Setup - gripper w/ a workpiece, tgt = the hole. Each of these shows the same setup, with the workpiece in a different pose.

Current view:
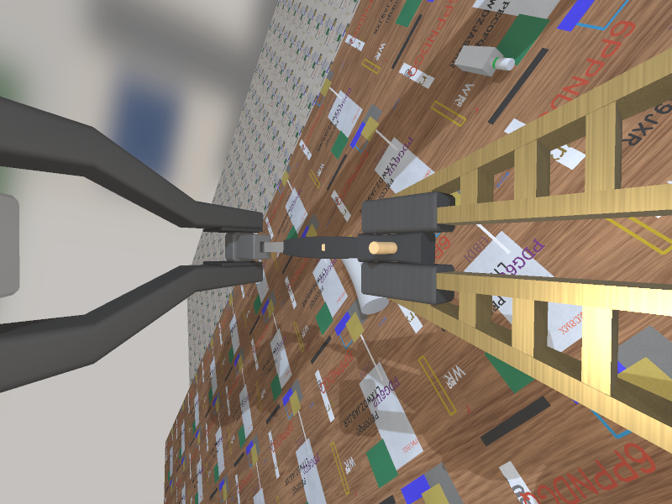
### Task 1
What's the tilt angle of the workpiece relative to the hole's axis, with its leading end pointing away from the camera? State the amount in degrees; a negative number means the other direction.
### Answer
0
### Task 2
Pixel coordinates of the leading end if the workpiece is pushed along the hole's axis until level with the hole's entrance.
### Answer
[262, 247]
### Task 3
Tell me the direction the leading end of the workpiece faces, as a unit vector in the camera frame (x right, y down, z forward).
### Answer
[-0.68, -0.01, 0.73]

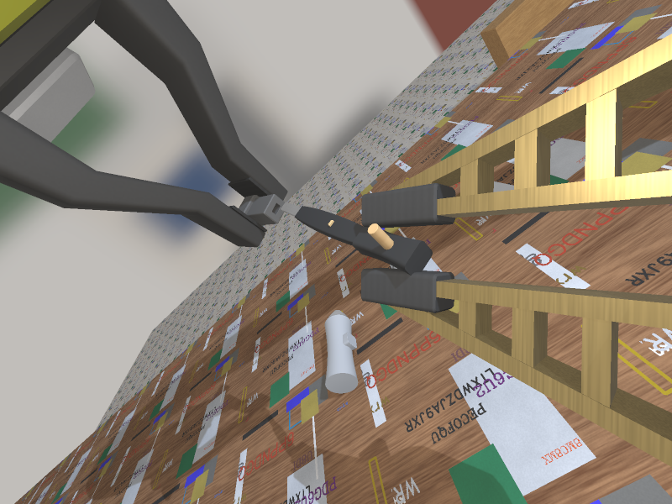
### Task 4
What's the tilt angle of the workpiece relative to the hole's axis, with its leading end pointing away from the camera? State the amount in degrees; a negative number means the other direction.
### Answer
11
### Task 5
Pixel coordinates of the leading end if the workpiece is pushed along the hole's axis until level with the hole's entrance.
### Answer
[280, 207]
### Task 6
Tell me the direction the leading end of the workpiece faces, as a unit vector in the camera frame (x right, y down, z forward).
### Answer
[-0.56, -0.28, 0.78]

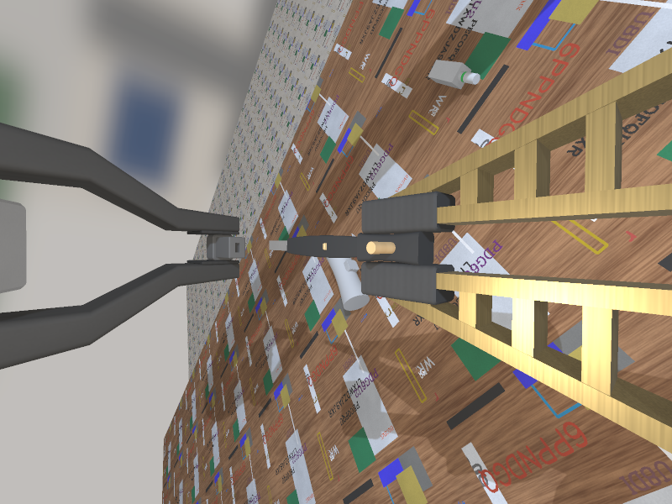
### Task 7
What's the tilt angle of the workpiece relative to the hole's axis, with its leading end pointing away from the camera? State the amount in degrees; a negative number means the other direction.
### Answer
2
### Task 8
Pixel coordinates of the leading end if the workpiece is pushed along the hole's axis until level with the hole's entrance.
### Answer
[239, 245]
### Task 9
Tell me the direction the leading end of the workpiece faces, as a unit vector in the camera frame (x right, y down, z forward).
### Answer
[-0.65, -0.03, 0.76]

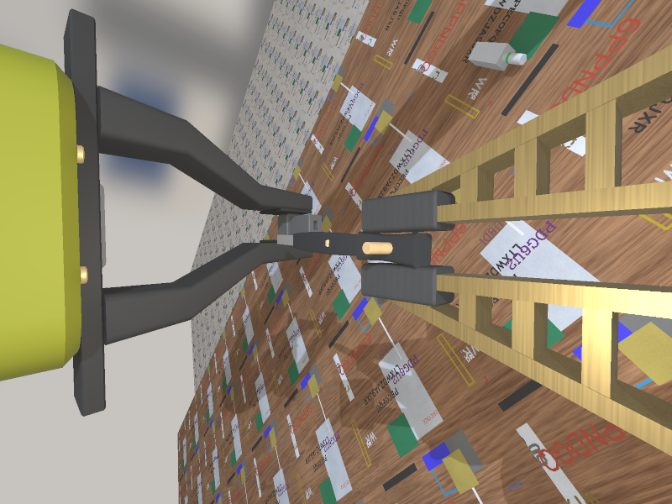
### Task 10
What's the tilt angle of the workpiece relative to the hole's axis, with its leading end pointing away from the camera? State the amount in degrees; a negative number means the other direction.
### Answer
6
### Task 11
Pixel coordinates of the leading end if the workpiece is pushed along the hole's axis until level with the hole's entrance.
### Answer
[276, 239]
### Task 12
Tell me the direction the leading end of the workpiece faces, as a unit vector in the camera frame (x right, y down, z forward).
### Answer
[-0.60, -0.07, 0.80]

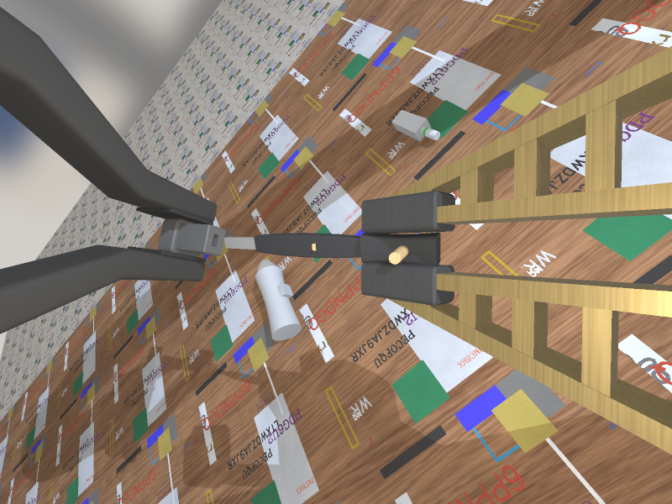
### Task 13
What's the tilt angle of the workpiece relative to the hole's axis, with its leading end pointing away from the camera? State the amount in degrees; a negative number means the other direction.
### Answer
0
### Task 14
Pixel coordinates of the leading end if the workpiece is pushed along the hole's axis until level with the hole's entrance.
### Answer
[218, 241]
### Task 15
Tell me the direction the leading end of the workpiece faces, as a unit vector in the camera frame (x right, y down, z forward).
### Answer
[-0.89, -0.04, 0.46]

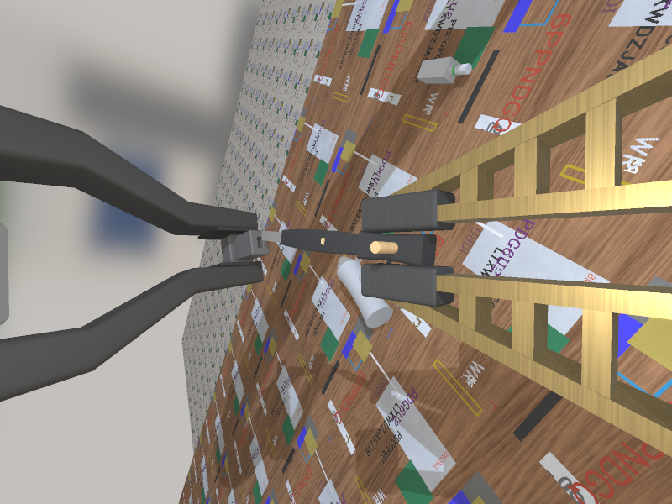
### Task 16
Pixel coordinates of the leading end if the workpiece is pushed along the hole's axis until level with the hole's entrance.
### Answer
[259, 236]
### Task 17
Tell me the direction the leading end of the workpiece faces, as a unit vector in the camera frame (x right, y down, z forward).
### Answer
[-0.70, -0.09, 0.71]

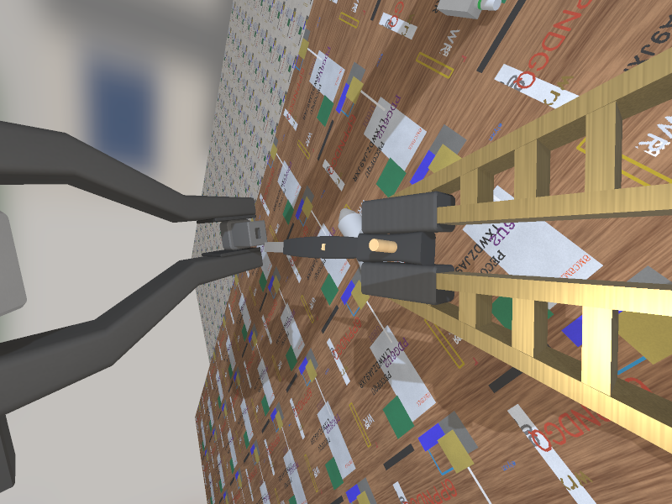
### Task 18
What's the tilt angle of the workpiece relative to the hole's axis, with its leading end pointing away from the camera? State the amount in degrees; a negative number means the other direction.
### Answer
0
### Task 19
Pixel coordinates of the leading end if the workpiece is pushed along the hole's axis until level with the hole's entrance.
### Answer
[261, 247]
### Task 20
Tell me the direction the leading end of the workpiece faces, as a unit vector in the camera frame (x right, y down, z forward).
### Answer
[-0.68, -0.01, 0.73]

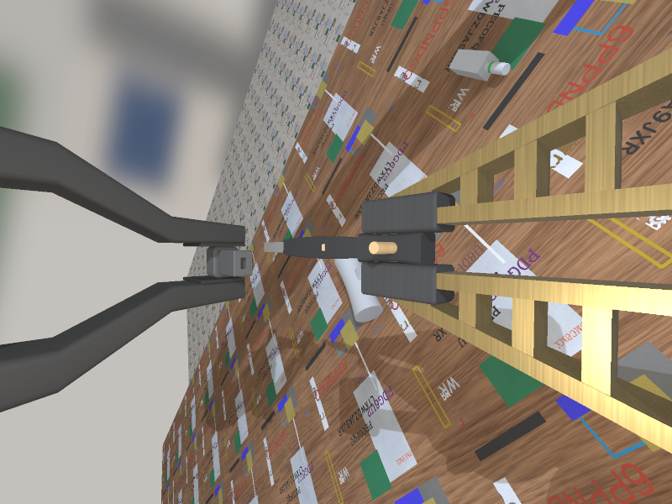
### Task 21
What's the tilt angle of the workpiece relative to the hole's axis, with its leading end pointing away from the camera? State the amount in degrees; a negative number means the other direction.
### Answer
0
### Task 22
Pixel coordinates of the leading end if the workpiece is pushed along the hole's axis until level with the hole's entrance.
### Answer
[262, 247]
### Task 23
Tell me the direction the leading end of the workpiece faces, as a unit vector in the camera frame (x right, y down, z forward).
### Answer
[-0.68, -0.01, 0.73]
